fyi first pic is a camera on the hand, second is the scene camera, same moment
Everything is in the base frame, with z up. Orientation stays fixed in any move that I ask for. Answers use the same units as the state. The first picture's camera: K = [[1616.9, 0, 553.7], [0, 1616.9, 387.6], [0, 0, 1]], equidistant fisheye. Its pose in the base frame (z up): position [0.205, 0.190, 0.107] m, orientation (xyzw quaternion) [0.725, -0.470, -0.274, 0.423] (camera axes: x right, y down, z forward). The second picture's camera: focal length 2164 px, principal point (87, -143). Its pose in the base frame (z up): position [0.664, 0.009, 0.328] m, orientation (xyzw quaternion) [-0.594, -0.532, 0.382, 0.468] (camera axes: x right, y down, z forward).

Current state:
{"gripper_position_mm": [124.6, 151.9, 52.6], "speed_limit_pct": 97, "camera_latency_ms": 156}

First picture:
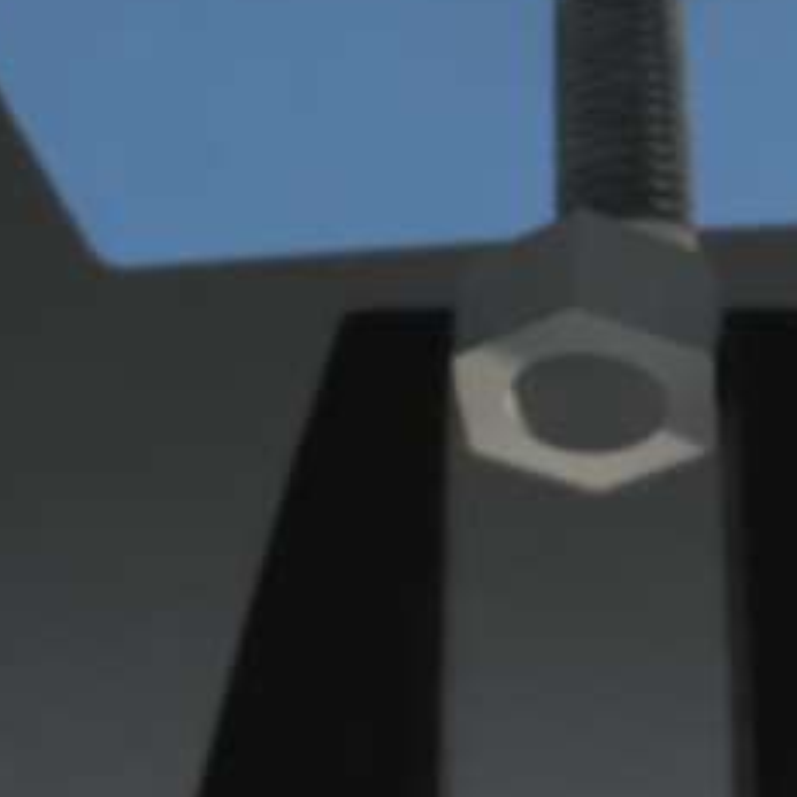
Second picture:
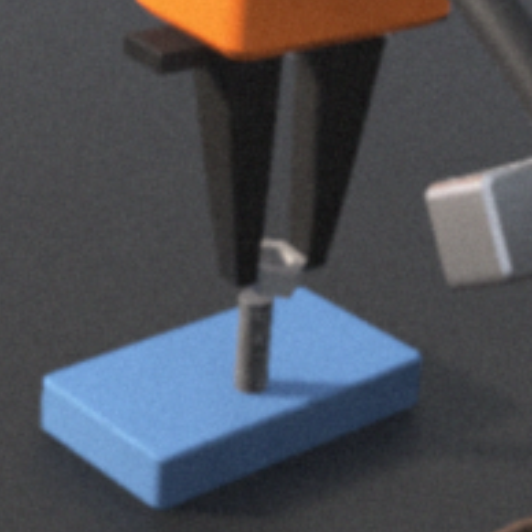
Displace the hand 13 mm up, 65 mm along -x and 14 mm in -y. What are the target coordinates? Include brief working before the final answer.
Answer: Now at [124.6, 151.9, 52.6]
Move by [-65.0, -14.0, 13.0]
x: 124.6 - 65.0 = 59.6
y: 151.9 - 14.0 = 137.9
z: 52.6 + 13.0 = 65.6
=> [59.6, 137.9, 65.6]
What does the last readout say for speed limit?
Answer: 97%
